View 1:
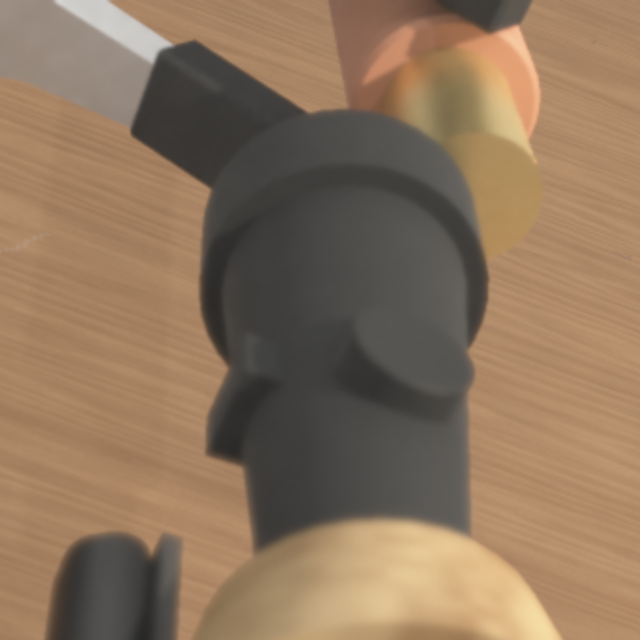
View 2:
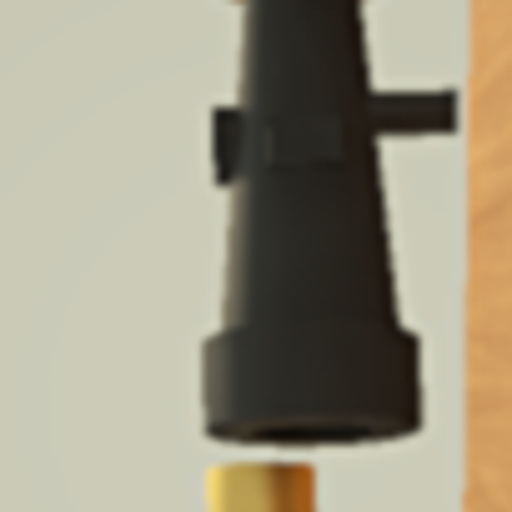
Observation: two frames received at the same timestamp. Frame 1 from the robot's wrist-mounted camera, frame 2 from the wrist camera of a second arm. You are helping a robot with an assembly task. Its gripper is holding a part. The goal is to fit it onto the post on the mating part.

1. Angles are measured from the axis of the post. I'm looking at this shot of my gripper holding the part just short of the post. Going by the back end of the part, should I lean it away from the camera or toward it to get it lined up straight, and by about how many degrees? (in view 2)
Away from the camera, 2°

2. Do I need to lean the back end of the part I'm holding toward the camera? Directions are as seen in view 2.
No.

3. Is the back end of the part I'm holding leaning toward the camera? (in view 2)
Yes.

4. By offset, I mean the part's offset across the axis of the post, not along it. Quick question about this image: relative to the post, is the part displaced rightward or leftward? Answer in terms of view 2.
It's displaced rightward.

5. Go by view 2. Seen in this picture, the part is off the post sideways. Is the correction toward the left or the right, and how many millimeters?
Toward the left, 6 mm

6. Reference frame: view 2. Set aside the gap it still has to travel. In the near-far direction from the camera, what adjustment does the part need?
Move it farther from the camera.
